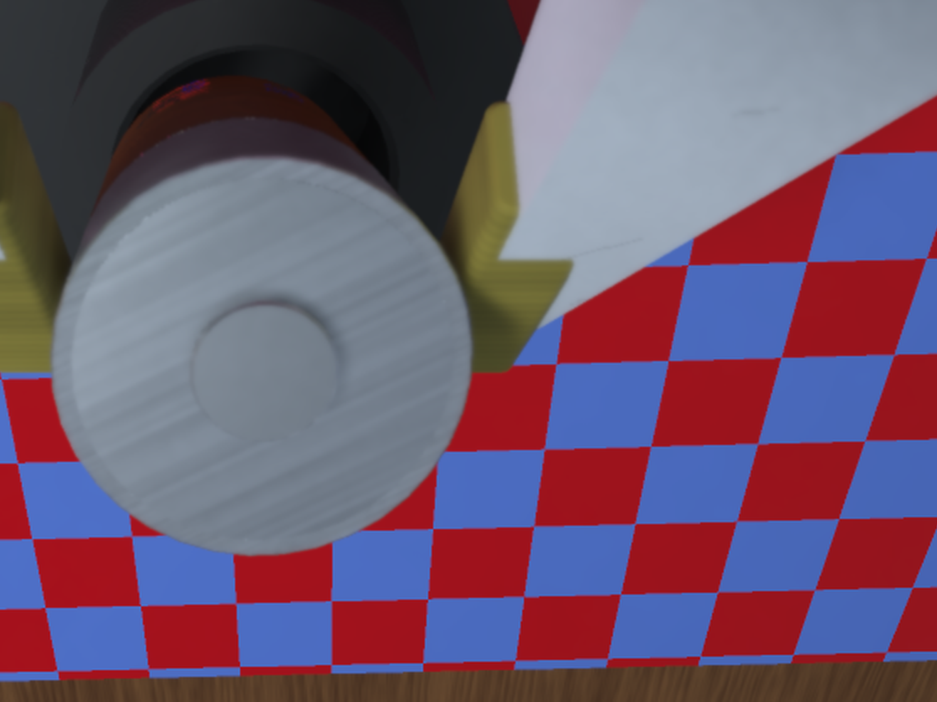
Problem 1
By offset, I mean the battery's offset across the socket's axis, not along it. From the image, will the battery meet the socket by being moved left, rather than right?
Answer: No
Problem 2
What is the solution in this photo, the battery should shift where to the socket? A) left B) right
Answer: B
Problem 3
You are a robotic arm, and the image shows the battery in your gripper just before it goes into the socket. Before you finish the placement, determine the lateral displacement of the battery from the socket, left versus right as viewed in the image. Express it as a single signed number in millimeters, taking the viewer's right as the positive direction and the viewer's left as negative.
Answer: -3 mm
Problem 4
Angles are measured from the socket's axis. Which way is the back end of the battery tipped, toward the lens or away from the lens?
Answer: Toward the lens
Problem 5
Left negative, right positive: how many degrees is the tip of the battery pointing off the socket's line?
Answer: -3°
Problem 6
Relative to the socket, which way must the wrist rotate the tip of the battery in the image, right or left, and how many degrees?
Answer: Right, 3 degrees
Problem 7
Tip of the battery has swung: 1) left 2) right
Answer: 1
